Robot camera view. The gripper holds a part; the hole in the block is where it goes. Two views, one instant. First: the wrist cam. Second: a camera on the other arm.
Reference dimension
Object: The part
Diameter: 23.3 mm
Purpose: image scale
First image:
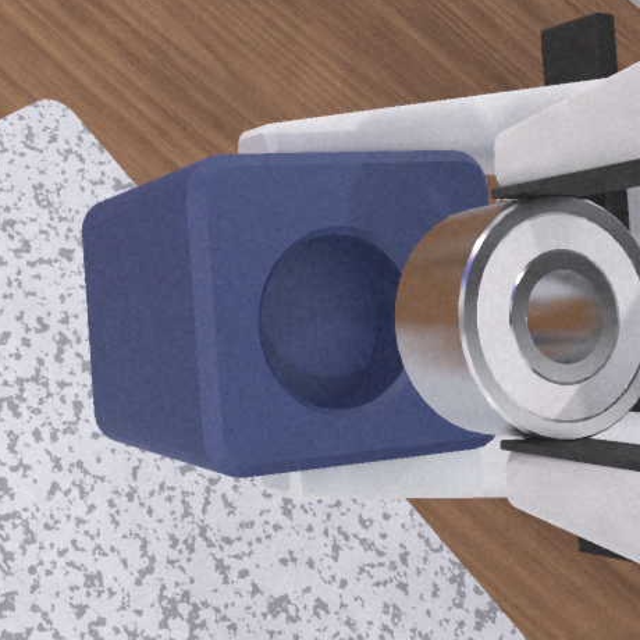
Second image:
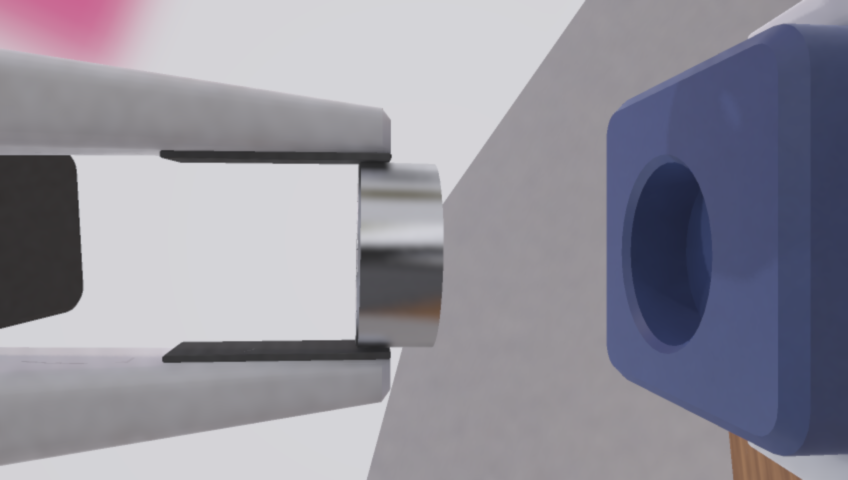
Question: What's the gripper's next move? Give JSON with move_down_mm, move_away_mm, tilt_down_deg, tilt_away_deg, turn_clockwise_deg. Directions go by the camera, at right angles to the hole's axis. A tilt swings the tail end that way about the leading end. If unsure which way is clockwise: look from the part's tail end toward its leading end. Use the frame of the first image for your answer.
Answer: {"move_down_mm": -0.3, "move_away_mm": 2.1, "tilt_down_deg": 1, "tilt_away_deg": 0, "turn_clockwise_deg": 0}

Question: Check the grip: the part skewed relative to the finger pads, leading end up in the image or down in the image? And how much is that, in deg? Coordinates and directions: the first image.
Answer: Down, 1°

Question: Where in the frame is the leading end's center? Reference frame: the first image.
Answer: (491, 320)

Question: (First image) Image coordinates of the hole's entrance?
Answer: (344, 321)

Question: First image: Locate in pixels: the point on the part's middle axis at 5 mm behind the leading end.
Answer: (528, 318)

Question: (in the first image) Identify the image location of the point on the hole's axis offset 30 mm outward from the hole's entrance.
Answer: (511, 317)

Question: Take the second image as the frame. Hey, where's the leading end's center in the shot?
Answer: (431, 255)

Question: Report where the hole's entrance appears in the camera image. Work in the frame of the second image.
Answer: (660, 253)

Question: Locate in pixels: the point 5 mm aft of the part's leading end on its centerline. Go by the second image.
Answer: (392, 254)

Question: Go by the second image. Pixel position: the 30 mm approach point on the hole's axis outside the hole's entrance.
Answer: (430, 254)

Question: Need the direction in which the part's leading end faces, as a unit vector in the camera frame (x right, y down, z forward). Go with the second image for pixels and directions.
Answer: [0.99, 0.02, 0.11]

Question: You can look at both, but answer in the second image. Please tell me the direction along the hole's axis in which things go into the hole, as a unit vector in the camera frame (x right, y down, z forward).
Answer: [0.99, 0.00, 0.11]

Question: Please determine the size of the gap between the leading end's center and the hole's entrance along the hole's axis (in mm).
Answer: 29.6 mm

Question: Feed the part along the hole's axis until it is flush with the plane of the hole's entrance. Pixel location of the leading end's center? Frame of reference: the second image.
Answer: (653, 254)

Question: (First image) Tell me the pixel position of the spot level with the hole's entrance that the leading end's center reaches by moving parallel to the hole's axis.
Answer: (330, 323)
